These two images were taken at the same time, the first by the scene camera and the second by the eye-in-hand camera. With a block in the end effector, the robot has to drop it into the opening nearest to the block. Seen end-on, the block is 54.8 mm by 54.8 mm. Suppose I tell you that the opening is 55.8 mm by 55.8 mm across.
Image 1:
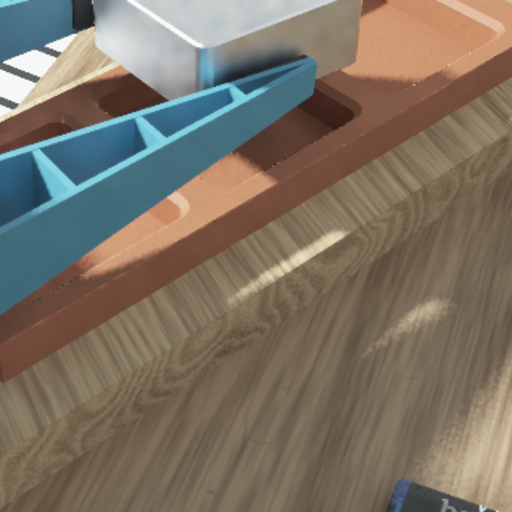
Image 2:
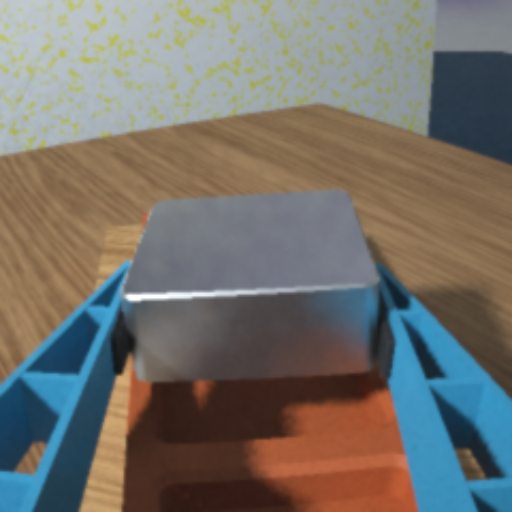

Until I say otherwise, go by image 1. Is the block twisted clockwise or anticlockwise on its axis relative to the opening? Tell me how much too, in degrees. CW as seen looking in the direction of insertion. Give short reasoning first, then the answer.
Across its leading end, its midline runs from [145, 83] to [297, 25]
Matched to the opening, that would run from [153, 88] to [289, 21]
So it's rolled about 7° clockwise
=> Clockwise, 7°
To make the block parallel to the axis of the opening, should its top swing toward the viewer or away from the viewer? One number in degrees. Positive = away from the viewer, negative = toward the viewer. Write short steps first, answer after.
Leading end at [223, 53]
10 mm back along its center line: [224, 20]
If it were straight, that would be at [226, 21]
The difference has a component of 1.0 px away from the viewer
At about 1.92 px/mm, that's 1.0 / 1.92 = 0.5 mm
Its top leans asin(0.5 / 10) = 3° that way, so its leading end points toward the viewer
=> -3
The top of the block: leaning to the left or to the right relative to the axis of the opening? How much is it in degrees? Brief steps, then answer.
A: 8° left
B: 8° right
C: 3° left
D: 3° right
Leading end at [223, 53]
10 mm back along its center line: [224, 20]
If it were straight, that would be at [226, 21]
The difference has a component of 2.0 px to the left
At about 3.61 px/mm, that's 2.0 / 3.61 = 0.6 mm
Its top leans asin(0.6 / 10) = 3° that way, so its leading end points to the right
=> C
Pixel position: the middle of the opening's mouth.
[226, 102]
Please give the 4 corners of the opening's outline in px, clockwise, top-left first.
[91, 96], [228, 30], [361, 109], [223, 187]
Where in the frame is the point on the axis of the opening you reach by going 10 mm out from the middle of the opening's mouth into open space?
[228, 73]
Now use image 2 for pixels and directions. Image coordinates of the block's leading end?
[255, 315]
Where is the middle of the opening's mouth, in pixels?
[263, 364]
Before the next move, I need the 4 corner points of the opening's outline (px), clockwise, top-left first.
[159, 315], [340, 306], [392, 422], [158, 439]
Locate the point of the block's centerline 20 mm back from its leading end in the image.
[250, 245]
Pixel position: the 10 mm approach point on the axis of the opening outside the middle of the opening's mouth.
[263, 333]
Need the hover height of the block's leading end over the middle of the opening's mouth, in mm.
15.5 mm
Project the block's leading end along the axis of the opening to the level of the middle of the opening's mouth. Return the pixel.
[254, 365]
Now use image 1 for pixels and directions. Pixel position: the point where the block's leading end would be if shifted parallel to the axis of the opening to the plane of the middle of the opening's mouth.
[220, 99]
